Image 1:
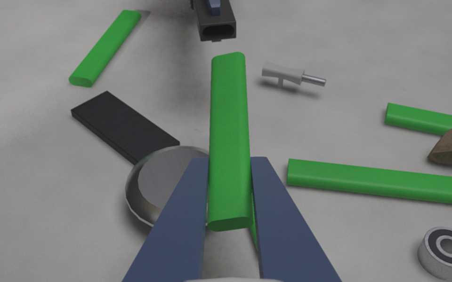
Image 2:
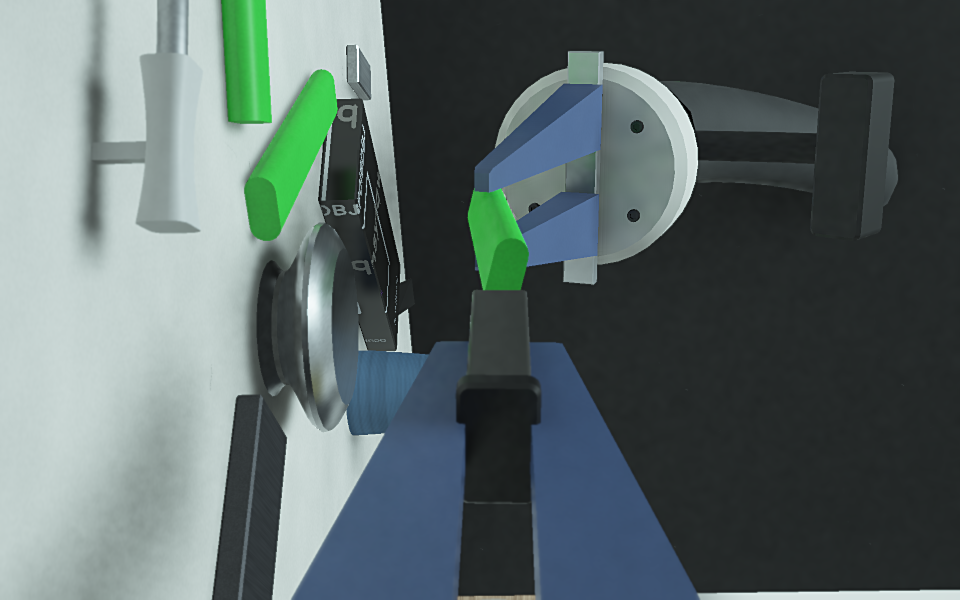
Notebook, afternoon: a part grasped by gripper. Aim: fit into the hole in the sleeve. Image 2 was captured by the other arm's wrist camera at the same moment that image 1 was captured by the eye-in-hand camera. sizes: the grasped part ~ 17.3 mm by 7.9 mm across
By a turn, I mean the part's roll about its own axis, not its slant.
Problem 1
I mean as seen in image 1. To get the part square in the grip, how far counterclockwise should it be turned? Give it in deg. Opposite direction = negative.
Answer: -14
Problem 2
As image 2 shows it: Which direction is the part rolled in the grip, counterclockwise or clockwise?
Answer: clockwise
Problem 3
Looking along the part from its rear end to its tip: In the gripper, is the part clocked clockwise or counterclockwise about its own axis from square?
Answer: counterclockwise
